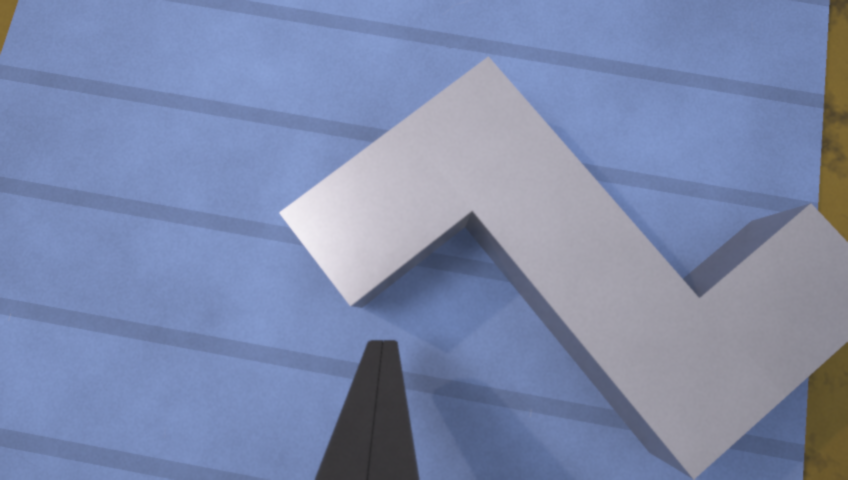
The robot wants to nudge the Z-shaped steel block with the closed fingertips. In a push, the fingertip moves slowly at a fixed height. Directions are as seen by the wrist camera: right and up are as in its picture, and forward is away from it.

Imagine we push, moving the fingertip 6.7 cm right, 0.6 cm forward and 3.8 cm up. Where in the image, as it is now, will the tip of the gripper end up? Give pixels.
(641, 201)

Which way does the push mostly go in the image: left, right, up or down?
right

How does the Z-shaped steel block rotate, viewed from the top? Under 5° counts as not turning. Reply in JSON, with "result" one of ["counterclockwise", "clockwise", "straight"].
{"result": "clockwise"}
